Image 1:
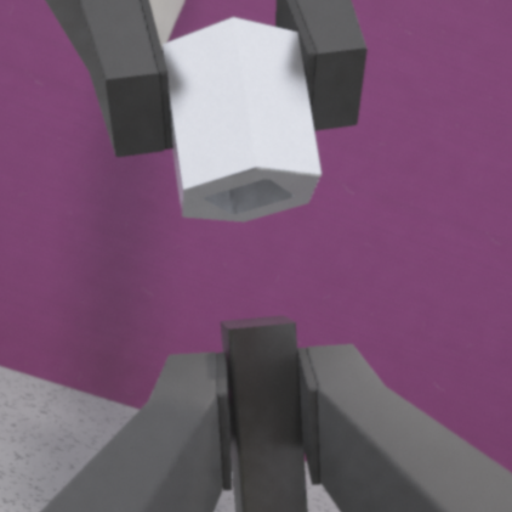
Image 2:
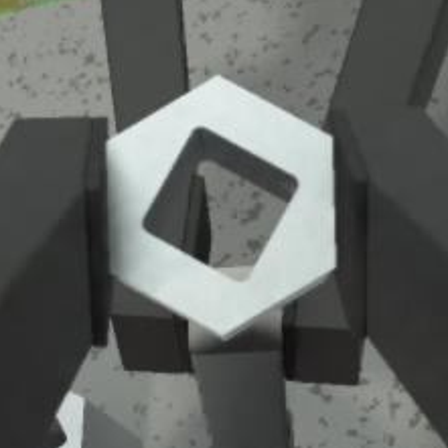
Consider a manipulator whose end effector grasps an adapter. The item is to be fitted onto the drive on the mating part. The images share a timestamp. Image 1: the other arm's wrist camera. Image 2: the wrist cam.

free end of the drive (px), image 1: (257, 321)
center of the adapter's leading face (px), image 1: (249, 197)
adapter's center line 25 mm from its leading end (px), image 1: (230, 69)
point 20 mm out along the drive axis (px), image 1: (249, 214)
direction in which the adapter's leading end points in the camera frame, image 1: [0.15, 0.98, -0.15]
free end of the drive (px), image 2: (233, 309)
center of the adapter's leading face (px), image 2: (223, 227)
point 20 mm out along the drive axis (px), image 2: (225, 250)
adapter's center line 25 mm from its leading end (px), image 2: (220, 206)
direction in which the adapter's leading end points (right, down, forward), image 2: [0.04, 0.13, 0.99]
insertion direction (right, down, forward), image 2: [0.08, 0.45, 0.89]
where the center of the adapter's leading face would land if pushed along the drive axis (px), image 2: (233, 297)
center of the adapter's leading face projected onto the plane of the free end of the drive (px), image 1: (258, 323)

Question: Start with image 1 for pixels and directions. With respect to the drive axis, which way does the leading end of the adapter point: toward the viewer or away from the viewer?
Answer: toward

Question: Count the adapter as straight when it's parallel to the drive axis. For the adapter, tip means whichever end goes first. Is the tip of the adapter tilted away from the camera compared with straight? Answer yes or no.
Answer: no

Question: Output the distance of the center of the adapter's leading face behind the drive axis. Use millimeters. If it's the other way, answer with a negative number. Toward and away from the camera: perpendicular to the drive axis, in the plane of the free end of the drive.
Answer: -1.8

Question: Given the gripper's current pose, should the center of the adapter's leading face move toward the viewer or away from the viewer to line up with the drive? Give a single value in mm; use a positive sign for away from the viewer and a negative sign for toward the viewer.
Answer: 1.8

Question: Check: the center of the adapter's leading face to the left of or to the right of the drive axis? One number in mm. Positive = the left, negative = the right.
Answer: -0.3

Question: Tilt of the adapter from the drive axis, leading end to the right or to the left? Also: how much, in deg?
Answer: right, 5°

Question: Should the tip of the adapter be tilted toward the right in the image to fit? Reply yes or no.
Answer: no

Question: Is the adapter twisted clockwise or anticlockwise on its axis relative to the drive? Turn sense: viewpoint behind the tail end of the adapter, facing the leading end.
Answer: clockwise
